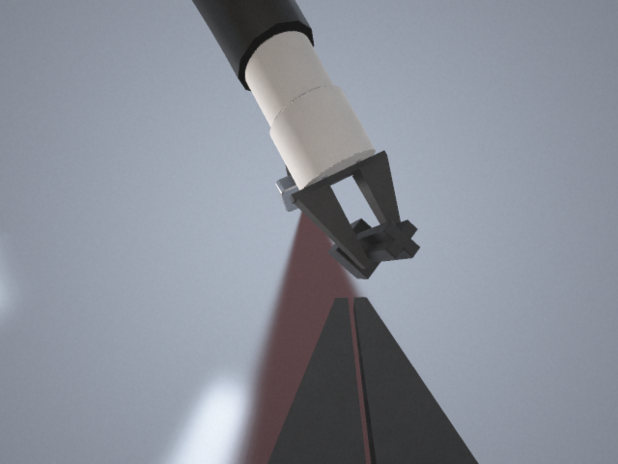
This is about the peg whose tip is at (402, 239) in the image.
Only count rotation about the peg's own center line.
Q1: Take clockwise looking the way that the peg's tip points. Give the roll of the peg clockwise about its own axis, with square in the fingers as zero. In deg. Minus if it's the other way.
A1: 21
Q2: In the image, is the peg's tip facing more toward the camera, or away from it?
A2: Toward
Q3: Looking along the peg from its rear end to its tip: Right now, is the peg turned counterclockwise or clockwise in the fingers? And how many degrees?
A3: Clockwise, 21 degrees
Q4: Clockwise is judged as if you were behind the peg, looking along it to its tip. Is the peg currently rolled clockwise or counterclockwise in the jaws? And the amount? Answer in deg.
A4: Clockwise, 21 degrees
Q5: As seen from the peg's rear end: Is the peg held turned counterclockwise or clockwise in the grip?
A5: Clockwise
